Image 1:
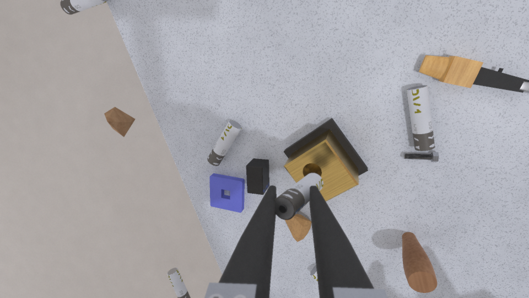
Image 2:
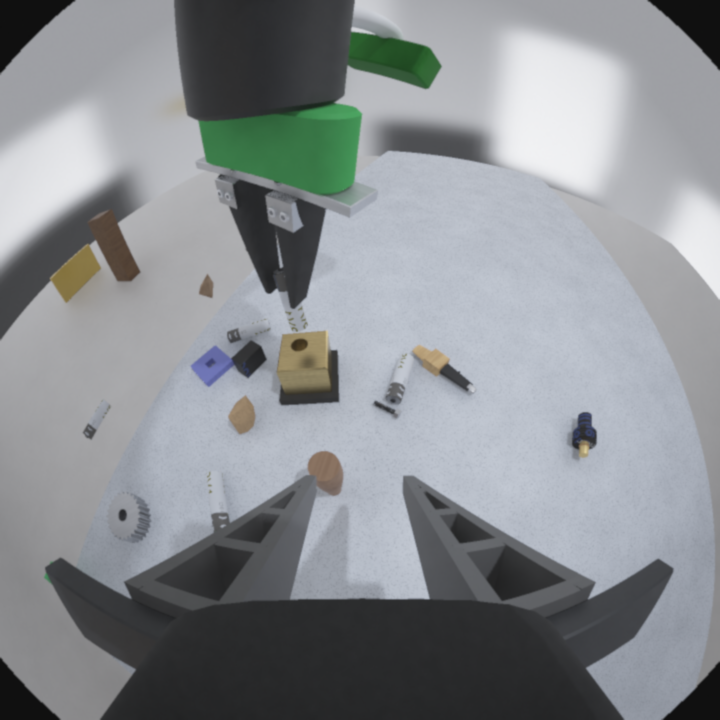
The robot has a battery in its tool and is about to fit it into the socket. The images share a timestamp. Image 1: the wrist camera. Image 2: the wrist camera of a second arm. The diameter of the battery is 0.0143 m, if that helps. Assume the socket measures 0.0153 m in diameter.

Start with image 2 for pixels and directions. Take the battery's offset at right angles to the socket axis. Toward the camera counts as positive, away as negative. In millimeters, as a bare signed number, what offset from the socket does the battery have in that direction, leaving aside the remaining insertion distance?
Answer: 2.5

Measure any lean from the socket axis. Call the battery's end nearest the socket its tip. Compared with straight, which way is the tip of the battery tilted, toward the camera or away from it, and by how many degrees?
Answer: Toward the camera, 13°

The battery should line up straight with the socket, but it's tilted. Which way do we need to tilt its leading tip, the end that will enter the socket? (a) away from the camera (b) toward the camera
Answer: a

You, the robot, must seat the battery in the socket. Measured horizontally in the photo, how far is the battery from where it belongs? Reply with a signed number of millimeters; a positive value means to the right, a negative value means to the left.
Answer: +4.0 mm

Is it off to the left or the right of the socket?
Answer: right

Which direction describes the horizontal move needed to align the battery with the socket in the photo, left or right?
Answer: Left

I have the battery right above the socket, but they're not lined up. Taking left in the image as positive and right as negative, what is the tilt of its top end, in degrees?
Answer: 4°

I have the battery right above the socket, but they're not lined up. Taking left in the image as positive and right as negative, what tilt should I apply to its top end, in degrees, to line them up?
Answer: -4°
